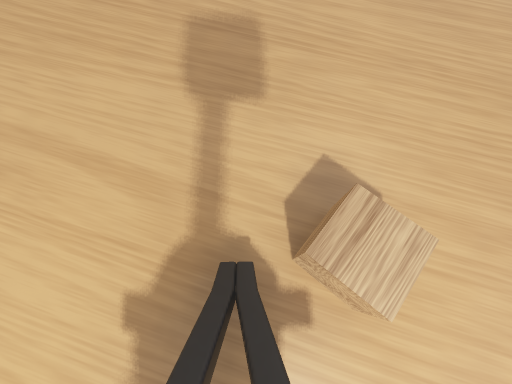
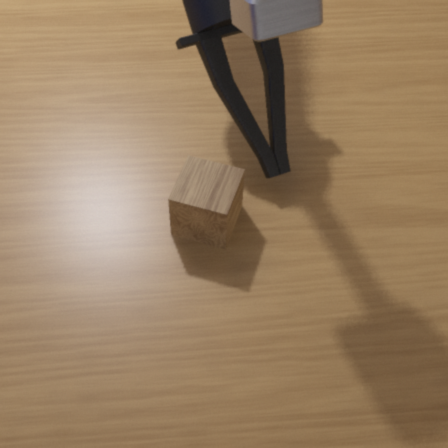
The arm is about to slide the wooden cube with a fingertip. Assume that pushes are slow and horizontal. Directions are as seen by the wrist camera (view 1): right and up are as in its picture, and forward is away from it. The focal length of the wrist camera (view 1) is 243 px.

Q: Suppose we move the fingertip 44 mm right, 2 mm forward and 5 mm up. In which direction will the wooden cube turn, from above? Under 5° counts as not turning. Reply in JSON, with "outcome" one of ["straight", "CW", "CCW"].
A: {"outcome": "straight"}

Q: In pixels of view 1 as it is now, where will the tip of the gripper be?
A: (322, 257)

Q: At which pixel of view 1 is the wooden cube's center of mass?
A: (354, 251)
